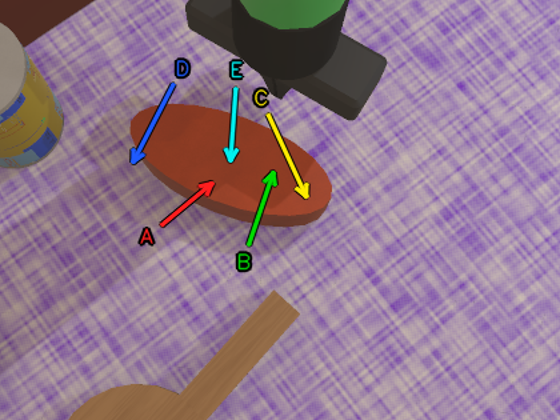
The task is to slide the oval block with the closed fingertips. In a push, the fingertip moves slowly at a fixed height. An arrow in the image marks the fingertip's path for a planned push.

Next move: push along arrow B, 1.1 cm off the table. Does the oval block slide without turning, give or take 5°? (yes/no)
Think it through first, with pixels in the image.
The push goes from (248, 244) to (273, 172).
In the image, it goes mostly up.
The center of mass is at (230, 166).
The push's line passes right of the center of mass.
Pushing up, right of the center of mass, turns it counterclockwise.
Answer: no
